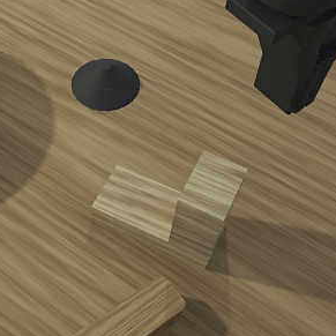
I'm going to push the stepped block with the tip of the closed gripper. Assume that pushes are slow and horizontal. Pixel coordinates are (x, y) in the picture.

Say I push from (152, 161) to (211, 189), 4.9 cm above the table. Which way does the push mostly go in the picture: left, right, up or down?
right

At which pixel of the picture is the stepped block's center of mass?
(183, 211)

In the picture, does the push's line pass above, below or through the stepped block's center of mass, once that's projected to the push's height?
Above it

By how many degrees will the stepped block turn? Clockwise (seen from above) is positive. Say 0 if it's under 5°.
28
